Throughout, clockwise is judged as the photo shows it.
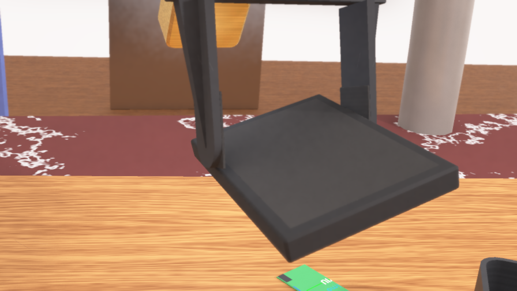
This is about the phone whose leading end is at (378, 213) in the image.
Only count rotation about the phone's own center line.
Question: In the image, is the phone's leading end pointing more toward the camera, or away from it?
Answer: Toward

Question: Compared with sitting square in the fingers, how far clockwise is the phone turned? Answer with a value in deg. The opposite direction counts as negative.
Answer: -16

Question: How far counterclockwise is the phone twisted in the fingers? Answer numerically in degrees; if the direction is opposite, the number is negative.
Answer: 16
